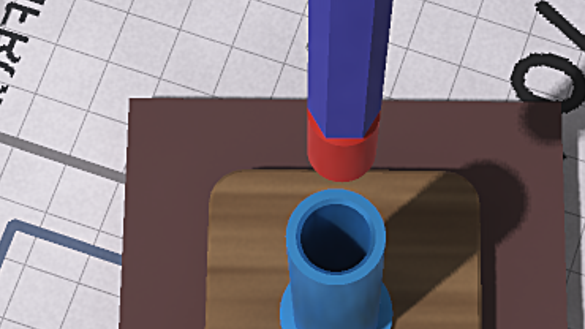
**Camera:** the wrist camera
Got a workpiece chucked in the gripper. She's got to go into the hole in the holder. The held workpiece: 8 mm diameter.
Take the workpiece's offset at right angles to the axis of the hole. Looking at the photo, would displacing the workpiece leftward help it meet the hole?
Yes
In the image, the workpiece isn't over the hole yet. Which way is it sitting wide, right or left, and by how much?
Right, 1 mm
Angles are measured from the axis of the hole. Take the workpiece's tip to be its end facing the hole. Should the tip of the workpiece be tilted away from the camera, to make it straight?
Yes
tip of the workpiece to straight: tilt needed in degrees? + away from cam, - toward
+2°
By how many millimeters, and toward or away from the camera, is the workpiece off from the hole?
5 mm away from the camera.
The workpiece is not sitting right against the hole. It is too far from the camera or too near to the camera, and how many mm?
Too far from the camera, by 5 mm.
